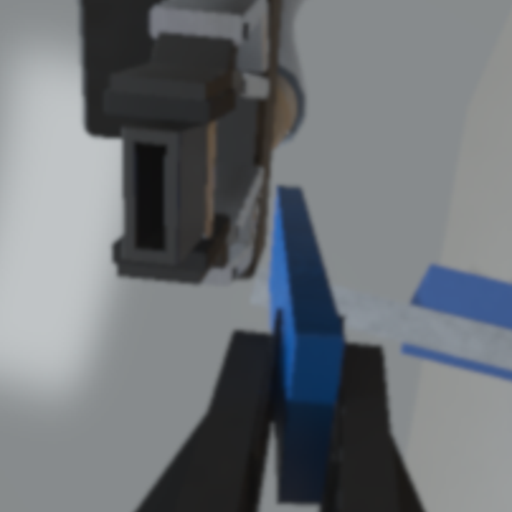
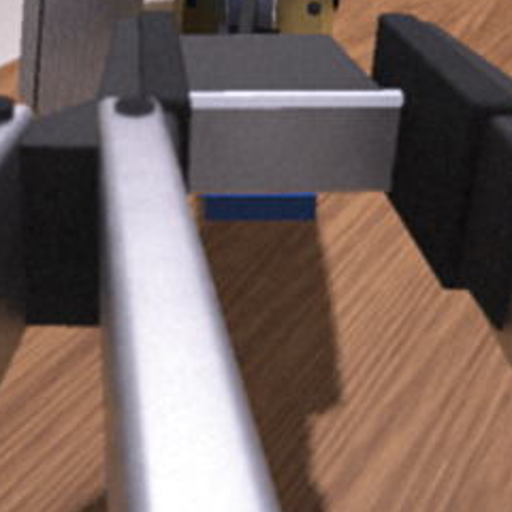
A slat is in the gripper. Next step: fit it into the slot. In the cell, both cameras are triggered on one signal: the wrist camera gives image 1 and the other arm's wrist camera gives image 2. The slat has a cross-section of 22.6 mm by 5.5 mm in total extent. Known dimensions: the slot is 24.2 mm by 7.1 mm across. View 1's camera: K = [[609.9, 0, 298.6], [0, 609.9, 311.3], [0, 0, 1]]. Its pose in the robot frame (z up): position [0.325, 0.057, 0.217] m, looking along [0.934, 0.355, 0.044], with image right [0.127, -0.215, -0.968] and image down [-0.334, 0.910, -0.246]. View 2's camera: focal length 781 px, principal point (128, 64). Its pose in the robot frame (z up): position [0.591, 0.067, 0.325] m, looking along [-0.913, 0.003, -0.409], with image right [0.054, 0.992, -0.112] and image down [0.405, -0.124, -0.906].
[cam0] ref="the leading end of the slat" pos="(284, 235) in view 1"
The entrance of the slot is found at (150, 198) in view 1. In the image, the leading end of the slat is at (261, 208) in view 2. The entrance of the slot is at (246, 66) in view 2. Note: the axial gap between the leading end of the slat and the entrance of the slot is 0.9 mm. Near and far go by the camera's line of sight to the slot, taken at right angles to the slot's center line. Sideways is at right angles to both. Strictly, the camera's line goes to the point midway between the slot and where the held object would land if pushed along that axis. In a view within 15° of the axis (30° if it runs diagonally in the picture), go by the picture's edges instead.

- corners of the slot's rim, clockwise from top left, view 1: (134, 142), (166, 145), (165, 251), (135, 248)
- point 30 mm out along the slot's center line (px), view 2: (221, 21)
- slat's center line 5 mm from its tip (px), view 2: (257, 198)
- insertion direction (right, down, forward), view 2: [0.05, 0.34, -0.94]
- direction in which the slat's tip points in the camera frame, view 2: [0.01, 0.23, -0.97]
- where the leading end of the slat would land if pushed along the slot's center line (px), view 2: (262, 210)
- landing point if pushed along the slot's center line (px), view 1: (285, 234)
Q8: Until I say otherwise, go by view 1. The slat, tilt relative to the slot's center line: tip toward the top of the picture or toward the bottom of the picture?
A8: up
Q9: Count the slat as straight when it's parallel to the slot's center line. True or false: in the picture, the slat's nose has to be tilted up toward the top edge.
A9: False
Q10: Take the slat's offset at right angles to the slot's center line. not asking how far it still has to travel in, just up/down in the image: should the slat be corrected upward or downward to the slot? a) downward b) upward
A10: b
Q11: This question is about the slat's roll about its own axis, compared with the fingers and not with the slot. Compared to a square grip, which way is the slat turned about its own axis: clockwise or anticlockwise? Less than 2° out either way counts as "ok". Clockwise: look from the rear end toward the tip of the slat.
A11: ok
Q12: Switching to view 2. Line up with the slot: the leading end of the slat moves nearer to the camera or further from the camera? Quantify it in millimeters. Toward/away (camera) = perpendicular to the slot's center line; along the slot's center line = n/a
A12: nearer, 30.1 mm
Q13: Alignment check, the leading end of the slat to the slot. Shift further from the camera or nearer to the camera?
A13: nearer
